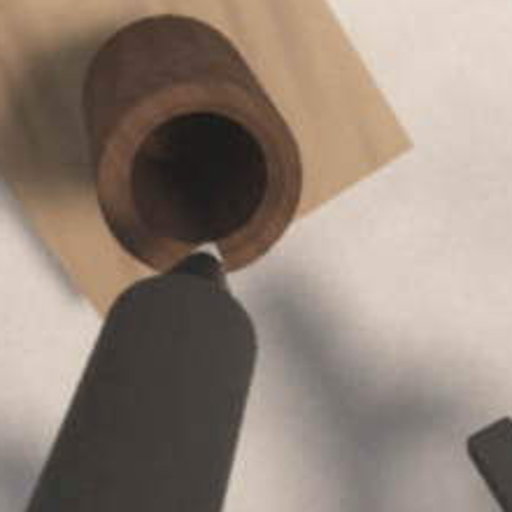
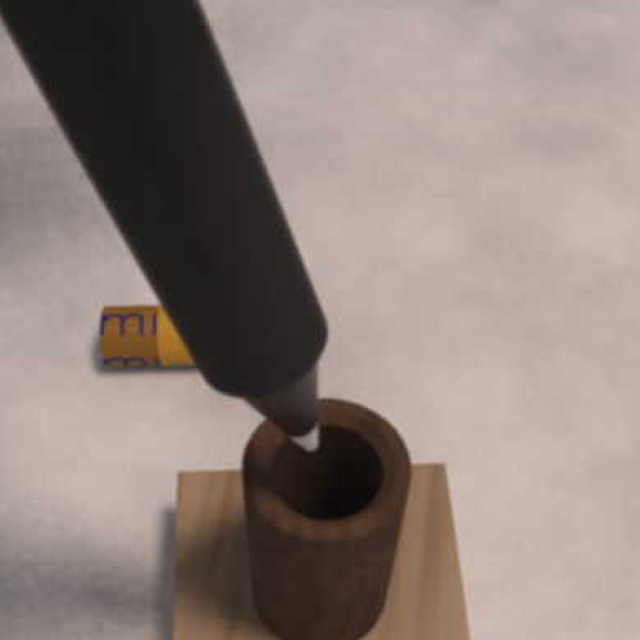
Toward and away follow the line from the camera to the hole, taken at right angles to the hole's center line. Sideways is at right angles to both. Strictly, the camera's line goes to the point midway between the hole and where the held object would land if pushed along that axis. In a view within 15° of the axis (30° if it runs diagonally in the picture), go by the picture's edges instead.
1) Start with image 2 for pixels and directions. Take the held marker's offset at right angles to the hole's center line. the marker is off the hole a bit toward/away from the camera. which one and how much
toward, 4 mm
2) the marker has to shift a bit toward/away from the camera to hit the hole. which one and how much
away, 4 mm
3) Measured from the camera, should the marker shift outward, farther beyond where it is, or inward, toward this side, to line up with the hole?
Outward
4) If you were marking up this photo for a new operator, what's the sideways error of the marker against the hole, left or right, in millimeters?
Left, 2 mm
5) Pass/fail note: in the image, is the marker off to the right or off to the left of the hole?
Off to the left
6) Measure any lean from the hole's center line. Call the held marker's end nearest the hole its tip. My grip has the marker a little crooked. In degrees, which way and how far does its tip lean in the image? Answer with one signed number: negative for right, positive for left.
-16.5°
